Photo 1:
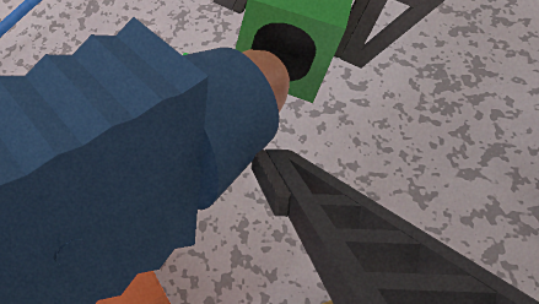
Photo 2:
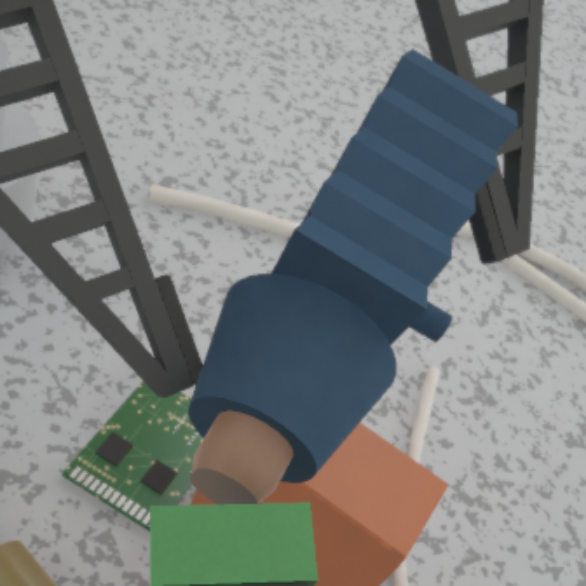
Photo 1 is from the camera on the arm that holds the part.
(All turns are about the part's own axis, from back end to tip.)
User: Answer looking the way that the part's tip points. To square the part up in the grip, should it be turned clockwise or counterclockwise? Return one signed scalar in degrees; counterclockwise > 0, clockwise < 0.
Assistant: -6
